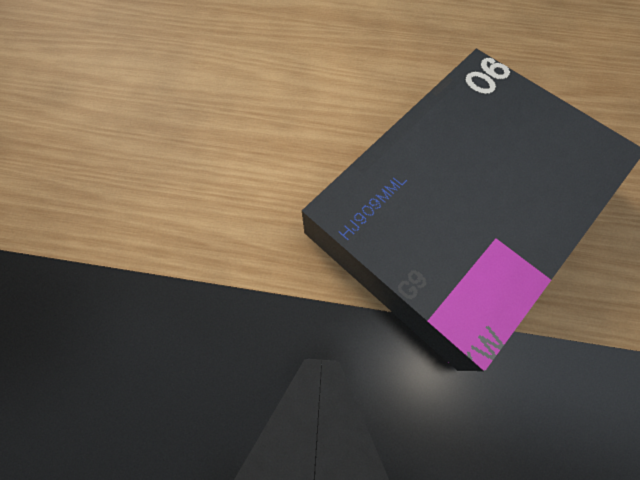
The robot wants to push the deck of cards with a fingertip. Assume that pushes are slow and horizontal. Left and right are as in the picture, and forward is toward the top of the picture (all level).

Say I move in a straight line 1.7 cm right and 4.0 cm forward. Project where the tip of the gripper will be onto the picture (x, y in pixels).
(373, 233)

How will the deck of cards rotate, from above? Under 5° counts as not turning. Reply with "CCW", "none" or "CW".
CW

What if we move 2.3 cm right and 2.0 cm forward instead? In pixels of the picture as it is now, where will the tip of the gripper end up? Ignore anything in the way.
(397, 295)

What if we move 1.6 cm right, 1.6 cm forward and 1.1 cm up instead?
(381, 303)

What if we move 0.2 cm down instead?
(321, 366)

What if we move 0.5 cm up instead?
(321, 367)
